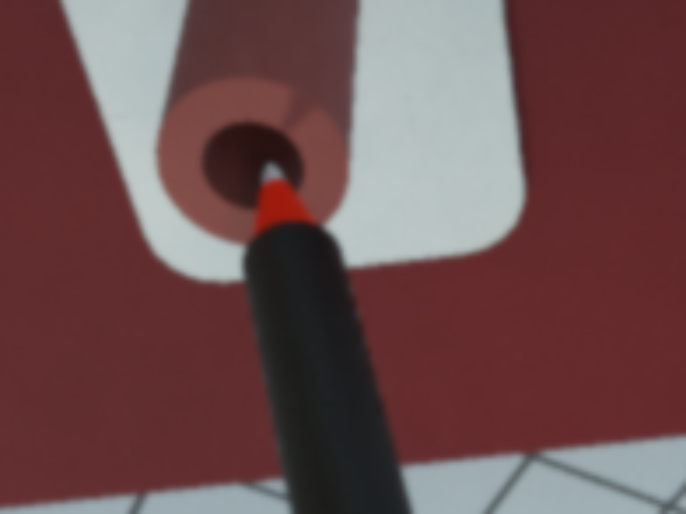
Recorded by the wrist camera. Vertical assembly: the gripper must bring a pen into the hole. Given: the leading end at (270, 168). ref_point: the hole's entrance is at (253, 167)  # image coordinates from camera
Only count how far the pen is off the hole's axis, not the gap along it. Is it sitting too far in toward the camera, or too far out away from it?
Too far in toward the camera
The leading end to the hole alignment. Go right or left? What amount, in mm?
left, 2 mm
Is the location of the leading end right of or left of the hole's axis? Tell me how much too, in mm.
right, 2 mm
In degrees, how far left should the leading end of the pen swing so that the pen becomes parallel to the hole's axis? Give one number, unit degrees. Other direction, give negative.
-12
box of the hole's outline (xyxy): [201, 121, 304, 210]
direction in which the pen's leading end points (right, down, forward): [-0.22, -0.75, 0.62]
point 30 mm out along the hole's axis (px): (229, 338)
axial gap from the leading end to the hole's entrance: 3 mm
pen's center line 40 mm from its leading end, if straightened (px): (240, 413)
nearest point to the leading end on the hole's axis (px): (251, 182)
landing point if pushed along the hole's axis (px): (272, 153)
